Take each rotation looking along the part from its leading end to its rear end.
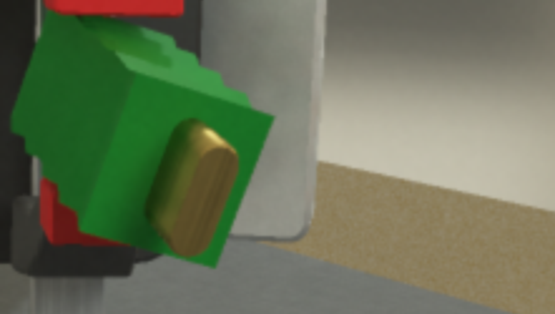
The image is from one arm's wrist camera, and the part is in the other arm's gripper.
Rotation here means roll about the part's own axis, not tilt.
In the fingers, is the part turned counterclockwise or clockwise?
clockwise
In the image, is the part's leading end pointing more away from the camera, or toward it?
toward
